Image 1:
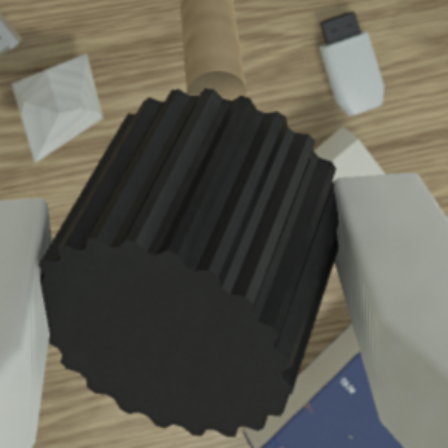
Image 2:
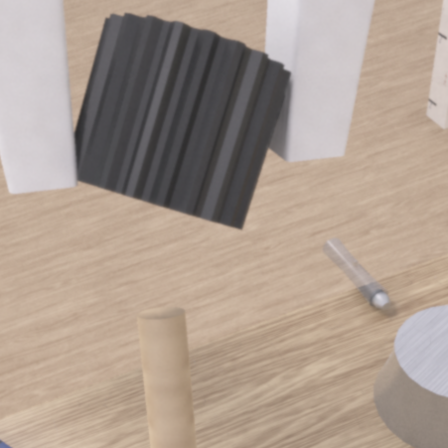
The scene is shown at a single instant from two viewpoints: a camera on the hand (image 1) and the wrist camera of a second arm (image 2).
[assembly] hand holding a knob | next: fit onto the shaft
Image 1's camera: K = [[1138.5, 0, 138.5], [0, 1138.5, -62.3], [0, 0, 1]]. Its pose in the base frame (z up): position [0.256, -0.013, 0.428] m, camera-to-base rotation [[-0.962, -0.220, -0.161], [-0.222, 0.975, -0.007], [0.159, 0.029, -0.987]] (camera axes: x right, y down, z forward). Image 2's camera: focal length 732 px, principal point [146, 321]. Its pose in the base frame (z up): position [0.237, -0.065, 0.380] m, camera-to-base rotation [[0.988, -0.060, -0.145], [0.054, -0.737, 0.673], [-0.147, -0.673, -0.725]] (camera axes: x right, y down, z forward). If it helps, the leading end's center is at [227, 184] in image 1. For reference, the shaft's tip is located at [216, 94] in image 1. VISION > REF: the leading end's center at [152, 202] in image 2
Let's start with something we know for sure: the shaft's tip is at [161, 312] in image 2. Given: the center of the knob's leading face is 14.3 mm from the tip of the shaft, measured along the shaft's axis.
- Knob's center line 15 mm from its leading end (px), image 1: [171, 308]
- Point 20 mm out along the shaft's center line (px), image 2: [146, 154]
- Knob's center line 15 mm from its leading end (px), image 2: [189, 80]
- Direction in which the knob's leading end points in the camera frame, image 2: [-0.29, 0.94, 0.17]
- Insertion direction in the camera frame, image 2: [0.10, 0.96, 0.26]
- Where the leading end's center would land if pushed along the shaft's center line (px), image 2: [163, 314]
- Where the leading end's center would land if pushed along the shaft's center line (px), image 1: [215, 85]
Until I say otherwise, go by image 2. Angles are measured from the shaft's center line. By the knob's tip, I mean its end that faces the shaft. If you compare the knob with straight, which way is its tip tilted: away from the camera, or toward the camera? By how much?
Toward the camera, 5 degrees
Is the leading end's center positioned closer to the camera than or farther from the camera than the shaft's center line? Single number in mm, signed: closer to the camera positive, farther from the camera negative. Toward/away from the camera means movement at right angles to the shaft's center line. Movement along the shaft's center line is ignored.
1.1
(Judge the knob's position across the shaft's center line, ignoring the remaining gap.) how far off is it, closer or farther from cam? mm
closer, 1.1 mm
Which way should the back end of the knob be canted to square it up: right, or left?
It should be canted left.
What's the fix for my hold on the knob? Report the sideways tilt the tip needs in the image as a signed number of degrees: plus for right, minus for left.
22°
